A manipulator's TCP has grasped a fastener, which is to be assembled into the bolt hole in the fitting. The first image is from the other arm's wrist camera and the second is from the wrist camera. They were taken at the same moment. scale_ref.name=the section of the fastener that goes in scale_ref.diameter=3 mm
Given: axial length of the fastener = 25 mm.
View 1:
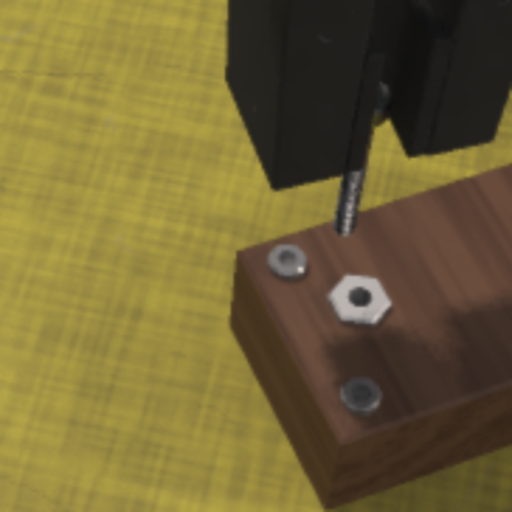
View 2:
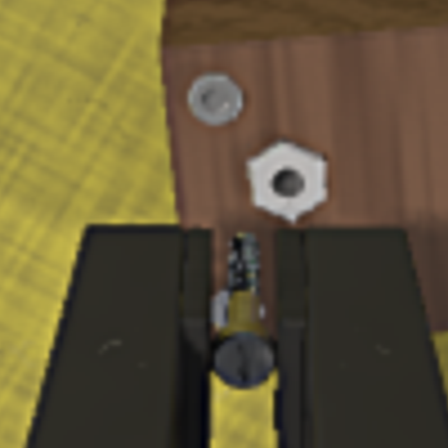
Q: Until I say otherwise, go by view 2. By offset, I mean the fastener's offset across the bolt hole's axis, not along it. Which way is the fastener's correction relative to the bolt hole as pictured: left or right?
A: Right
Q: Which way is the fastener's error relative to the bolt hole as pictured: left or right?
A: Left
